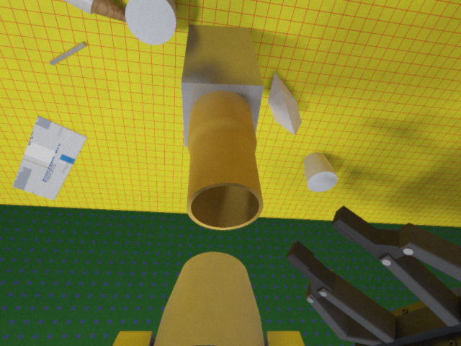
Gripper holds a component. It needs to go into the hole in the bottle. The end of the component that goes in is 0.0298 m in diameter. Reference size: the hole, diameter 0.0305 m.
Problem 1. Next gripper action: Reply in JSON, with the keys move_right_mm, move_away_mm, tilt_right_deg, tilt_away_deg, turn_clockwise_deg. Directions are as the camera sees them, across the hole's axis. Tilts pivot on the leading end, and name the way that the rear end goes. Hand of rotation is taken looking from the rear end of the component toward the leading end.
{"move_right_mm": 5.1, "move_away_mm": 3.3, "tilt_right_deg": 3, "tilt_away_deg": 18, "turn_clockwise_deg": 0}
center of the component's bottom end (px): [214, 277]
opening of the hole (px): [225, 208]
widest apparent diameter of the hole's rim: 68 px
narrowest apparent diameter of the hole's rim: 42 px
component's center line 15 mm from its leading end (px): [212, 314]
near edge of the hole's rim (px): [225, 185]
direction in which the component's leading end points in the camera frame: [0.00, -0.46, 0.89]
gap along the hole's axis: 33.0 mm
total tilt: 18.3 degrees
